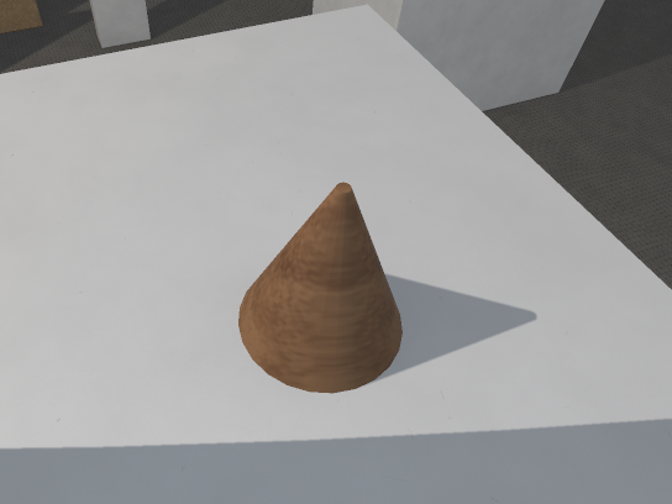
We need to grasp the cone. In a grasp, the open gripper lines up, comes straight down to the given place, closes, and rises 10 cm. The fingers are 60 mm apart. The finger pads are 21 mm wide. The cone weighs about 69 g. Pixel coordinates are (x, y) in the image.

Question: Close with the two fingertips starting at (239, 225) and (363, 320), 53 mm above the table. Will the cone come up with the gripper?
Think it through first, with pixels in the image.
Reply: Way in: clear.
The fingers overlap it by 6 mm from their tips.
They meet a corner or a slope.
That's too steep for friction to hold.
Answer: No.
